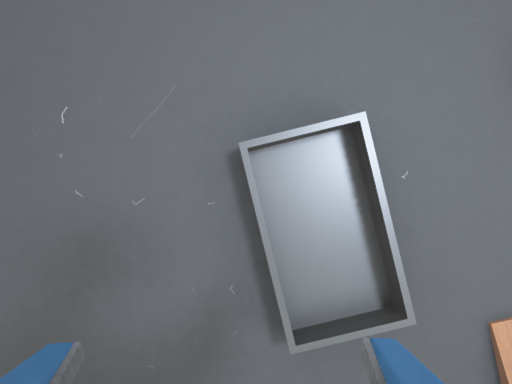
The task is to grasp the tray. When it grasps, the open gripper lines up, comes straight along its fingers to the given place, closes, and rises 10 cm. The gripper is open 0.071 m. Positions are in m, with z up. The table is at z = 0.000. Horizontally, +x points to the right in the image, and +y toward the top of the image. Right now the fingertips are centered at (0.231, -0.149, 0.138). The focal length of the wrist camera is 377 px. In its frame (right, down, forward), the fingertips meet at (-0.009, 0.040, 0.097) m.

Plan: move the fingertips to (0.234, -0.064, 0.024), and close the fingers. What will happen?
The fingers miss it, and close on air.

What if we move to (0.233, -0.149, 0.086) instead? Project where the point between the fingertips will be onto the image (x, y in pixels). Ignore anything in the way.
(238, 290)

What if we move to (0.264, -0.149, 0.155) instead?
(367, 381)
